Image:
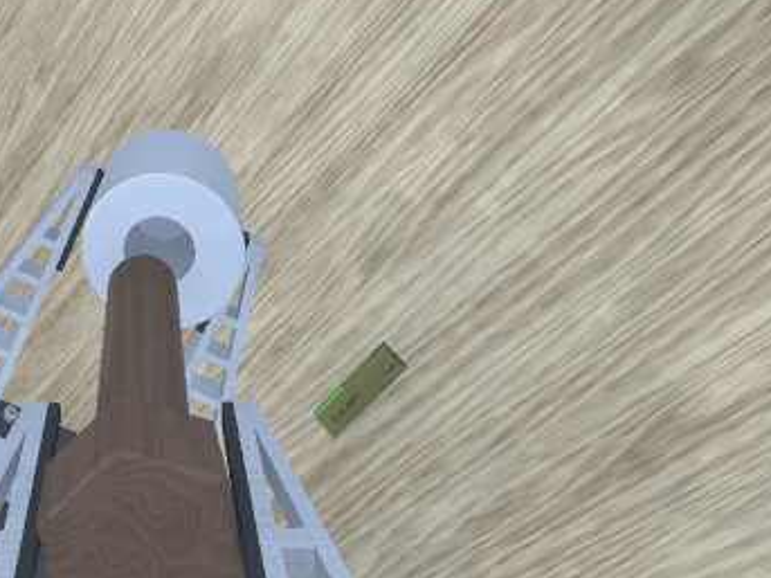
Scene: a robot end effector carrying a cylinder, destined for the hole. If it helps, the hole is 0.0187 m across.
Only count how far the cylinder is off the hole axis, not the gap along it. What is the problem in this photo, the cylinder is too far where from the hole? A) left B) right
A

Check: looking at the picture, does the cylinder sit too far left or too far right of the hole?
Too far left

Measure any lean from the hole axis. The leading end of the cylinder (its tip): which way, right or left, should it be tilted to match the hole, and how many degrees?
Right, 5°

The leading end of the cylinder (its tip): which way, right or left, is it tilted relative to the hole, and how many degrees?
Left, 5°

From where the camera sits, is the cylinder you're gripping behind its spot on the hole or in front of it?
Behind

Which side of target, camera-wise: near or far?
Far.

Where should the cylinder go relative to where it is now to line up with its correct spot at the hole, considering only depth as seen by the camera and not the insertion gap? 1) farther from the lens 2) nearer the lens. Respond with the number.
2

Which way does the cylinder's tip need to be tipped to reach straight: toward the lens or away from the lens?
Toward the lens, by 3°.
